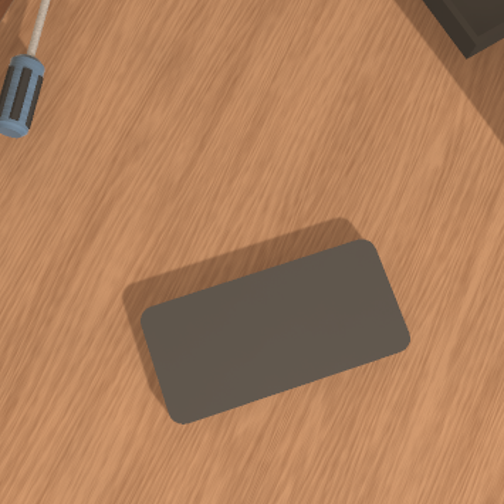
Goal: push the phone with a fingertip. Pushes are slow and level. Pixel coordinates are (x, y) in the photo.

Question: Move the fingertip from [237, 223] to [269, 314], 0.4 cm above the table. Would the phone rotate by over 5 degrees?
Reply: No
